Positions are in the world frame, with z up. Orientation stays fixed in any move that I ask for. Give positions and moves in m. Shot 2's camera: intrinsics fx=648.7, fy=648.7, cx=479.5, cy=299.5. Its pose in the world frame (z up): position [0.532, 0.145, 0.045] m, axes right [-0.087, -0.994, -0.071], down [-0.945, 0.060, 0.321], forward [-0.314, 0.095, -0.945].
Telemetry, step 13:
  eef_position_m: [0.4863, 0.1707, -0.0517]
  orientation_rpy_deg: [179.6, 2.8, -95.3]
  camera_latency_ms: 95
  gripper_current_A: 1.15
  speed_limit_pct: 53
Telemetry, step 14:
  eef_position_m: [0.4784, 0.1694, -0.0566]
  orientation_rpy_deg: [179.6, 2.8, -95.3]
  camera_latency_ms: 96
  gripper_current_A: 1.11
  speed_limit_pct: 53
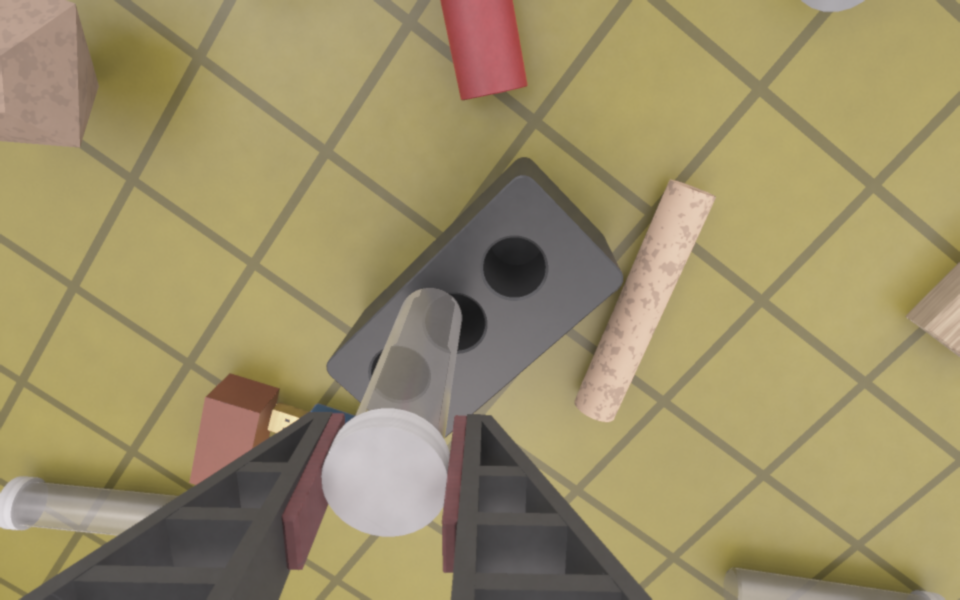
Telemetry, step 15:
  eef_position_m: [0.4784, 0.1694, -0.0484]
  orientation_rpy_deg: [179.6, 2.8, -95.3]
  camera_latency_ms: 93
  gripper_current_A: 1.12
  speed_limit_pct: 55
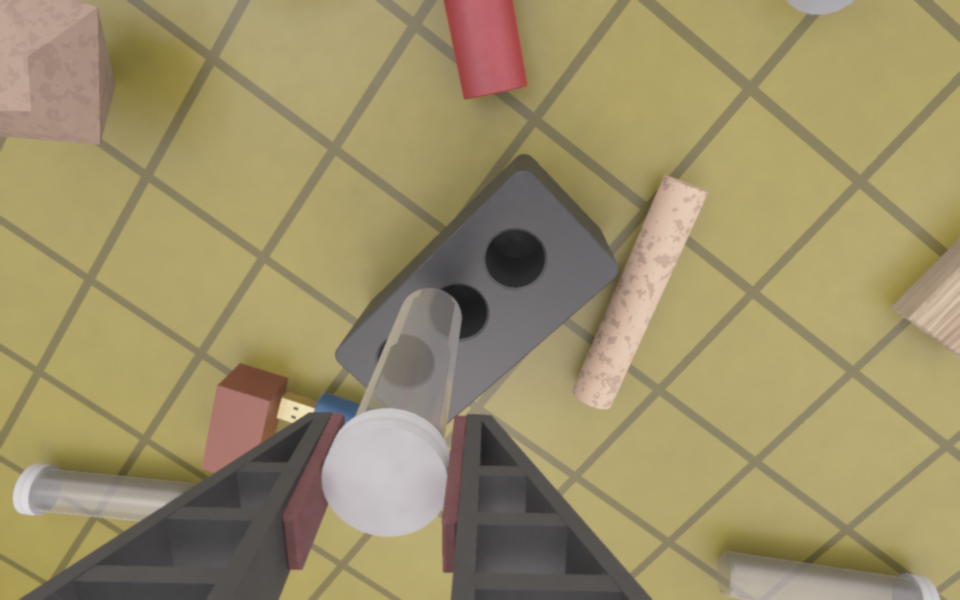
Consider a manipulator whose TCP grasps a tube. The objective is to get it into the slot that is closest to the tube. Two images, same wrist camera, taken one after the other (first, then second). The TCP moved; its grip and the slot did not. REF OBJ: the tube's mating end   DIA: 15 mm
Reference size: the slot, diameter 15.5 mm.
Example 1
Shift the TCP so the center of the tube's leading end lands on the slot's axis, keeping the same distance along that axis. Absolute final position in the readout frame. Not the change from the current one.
[0.4737, 0.1646, -0.0484]
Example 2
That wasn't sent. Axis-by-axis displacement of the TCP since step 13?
[-0.0079, -0.0013, 0.0033]
